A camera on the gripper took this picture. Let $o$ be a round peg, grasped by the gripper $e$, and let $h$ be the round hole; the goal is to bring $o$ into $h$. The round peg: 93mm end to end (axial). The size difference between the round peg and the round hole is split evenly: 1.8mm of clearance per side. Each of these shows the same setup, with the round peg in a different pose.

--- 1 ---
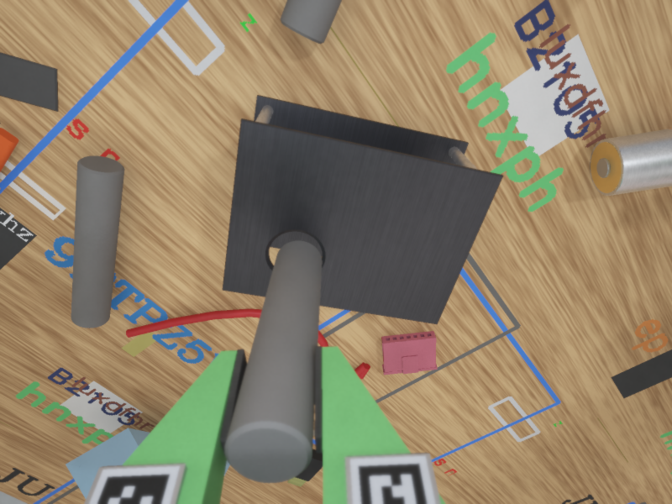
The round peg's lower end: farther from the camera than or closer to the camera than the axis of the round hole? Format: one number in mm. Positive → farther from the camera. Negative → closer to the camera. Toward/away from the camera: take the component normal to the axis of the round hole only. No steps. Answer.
0
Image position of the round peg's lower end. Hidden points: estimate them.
(299, 260)

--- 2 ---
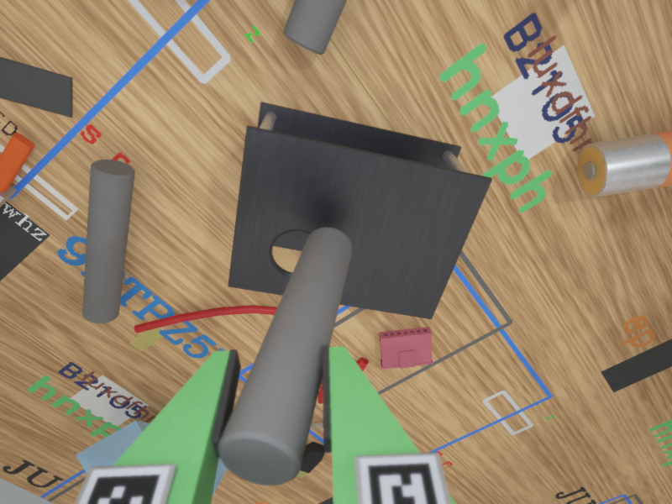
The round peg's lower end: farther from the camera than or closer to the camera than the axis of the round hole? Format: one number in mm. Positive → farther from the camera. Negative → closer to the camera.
-12
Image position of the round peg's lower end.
(329, 246)

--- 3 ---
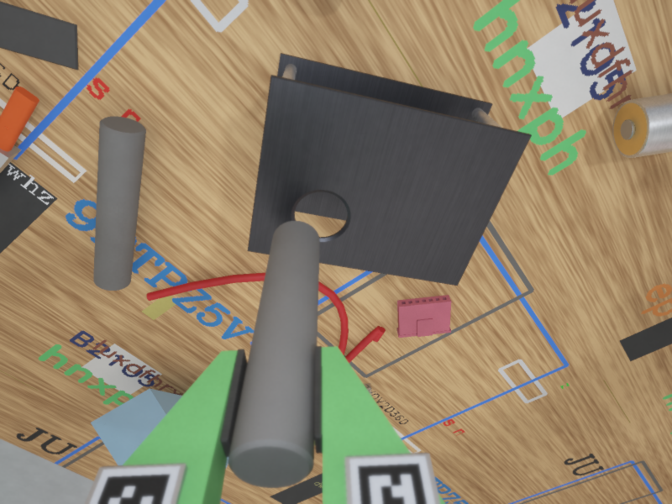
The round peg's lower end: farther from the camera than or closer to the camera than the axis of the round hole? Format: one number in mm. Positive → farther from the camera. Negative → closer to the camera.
4
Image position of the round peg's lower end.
(296, 239)

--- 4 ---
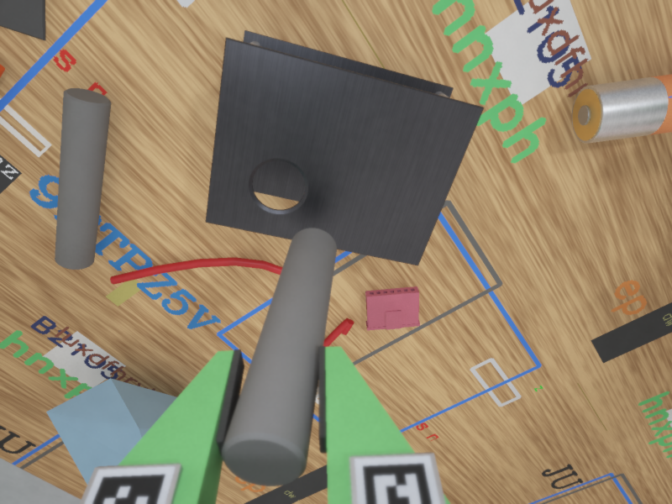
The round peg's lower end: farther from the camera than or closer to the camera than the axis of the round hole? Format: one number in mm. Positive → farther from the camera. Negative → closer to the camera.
16
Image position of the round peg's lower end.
(313, 247)

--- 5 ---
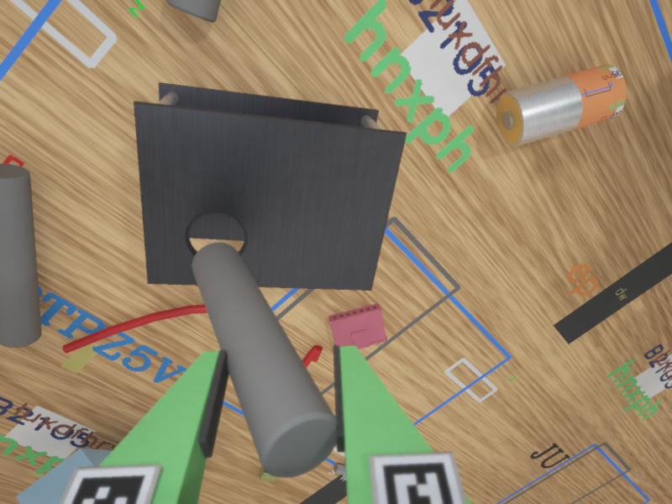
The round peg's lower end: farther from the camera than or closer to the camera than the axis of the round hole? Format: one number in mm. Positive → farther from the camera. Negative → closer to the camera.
5
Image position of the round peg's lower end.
(216, 262)

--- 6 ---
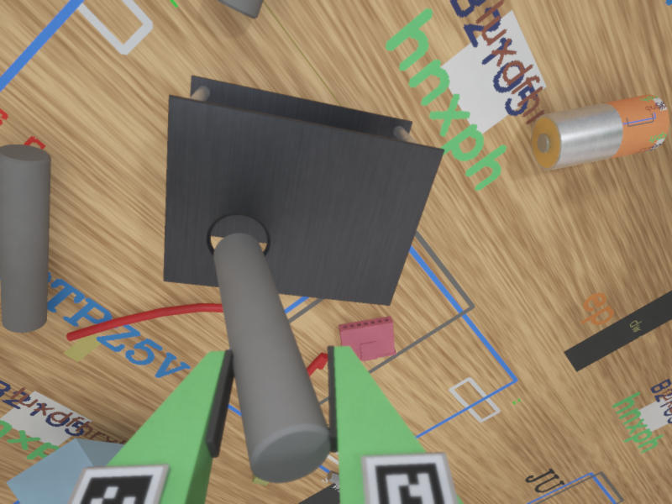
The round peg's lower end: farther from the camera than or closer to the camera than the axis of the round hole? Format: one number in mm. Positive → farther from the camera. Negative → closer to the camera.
4
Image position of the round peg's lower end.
(237, 253)

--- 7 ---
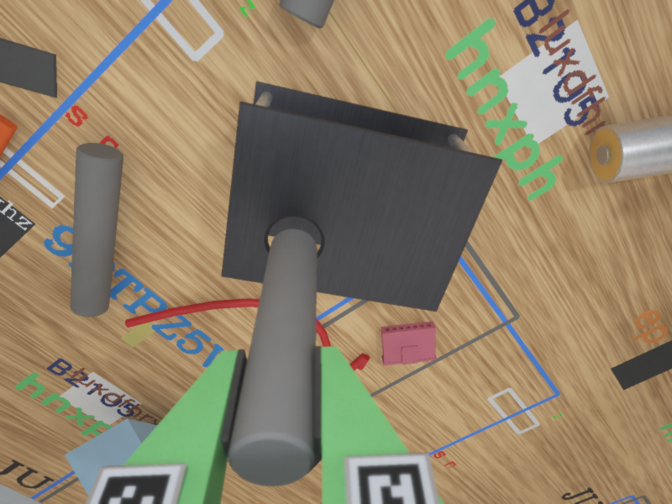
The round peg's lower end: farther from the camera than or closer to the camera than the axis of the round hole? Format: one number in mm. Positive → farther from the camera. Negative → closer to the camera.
0
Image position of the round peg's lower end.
(293, 248)

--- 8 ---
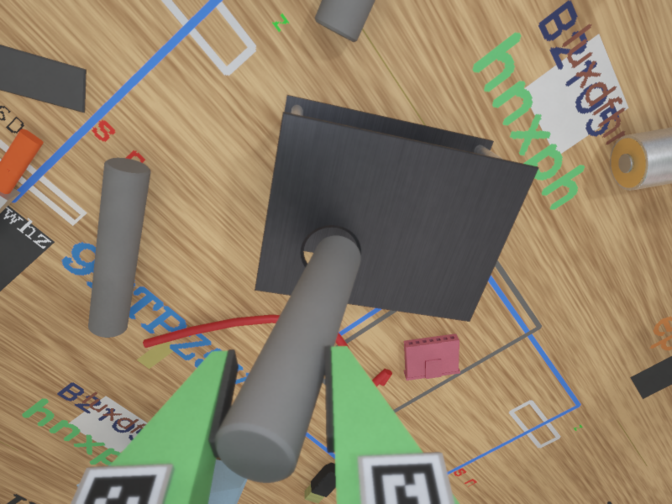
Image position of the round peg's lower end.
(338, 255)
